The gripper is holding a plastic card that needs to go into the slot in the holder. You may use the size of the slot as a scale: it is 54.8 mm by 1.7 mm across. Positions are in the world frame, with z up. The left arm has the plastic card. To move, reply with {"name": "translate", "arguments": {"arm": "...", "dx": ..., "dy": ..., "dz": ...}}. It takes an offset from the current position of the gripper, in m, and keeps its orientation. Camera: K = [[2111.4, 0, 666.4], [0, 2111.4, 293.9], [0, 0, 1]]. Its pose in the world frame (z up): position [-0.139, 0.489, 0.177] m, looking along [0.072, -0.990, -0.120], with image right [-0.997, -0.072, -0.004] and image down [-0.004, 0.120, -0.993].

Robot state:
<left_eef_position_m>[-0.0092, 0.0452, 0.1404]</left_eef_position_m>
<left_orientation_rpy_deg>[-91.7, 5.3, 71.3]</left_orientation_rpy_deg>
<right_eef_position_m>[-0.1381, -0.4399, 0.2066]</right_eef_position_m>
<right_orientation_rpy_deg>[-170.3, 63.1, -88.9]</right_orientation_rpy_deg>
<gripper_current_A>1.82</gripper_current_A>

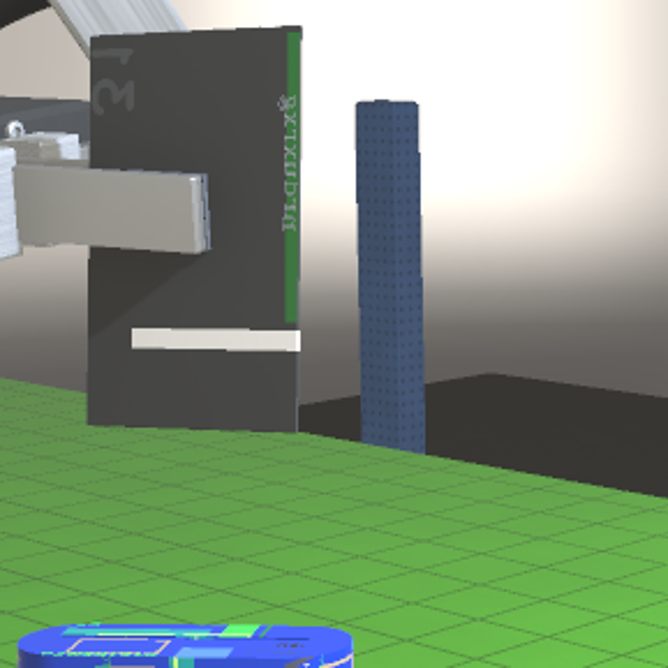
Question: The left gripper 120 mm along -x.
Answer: {"name": "translate", "arguments": {"arm": "left", "dx": -0.1200, "dy": 0.0000, "dz": 0.0000}}
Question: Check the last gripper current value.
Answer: 1.82 A
